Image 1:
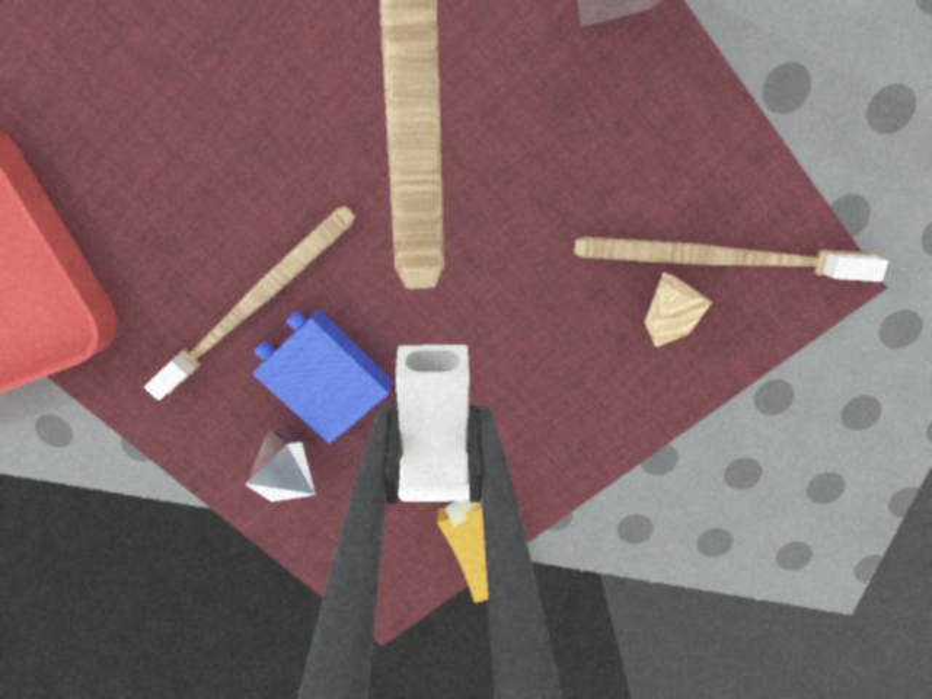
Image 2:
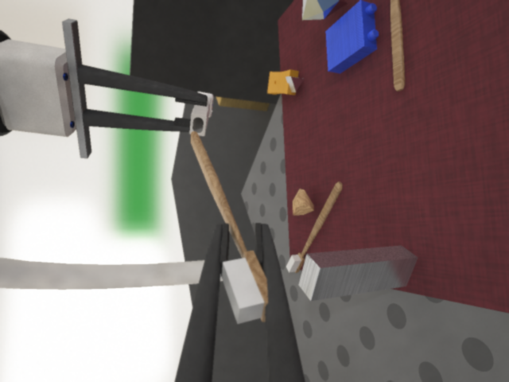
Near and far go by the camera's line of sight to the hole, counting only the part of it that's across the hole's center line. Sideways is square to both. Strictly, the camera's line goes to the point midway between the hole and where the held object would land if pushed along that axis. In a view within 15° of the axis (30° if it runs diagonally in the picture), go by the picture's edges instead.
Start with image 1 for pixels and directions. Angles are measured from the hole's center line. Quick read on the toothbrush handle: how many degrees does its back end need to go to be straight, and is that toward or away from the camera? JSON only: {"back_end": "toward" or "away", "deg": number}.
{"back_end": "toward", "deg": 19}
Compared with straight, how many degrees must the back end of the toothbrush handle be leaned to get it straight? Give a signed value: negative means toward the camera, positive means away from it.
-19°
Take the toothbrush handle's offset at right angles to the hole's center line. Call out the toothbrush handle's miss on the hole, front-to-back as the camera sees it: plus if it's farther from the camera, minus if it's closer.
-0.9 mm
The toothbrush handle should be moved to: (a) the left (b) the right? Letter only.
b
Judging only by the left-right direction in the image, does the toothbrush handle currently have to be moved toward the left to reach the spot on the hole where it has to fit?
No
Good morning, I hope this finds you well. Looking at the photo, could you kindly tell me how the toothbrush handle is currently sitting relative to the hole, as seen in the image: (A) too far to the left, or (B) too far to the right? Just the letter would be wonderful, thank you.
A
